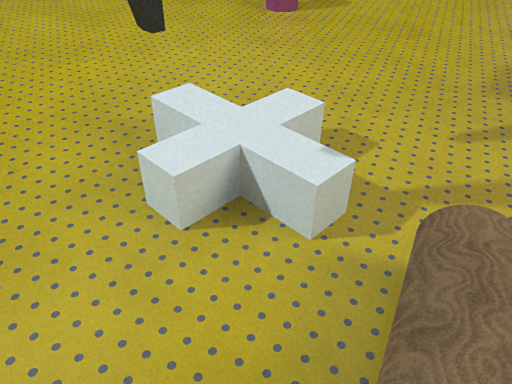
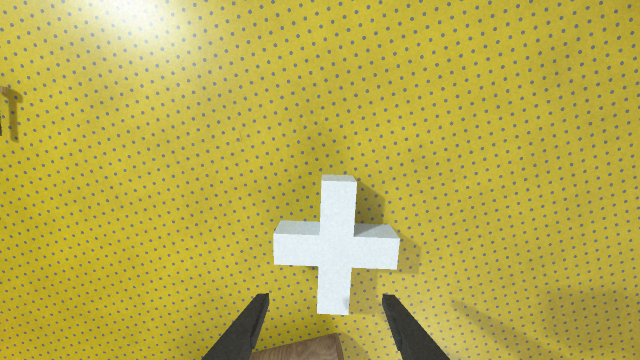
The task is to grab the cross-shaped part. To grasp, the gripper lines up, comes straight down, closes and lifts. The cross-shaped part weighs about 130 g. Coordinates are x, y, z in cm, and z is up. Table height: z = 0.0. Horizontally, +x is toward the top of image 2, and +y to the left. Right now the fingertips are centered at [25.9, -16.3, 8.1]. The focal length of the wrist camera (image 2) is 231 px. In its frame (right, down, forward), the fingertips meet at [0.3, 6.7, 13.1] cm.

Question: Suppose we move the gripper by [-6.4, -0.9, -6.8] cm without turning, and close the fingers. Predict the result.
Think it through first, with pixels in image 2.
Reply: Open fingertips: [300, 308] and [370, 309]
Their height above the table: 1.3 cm
Way in: clear.
Between the pads: nothing. They close 0.4 cm to the side of it.
Answer: The fingers miss it, and close on air.
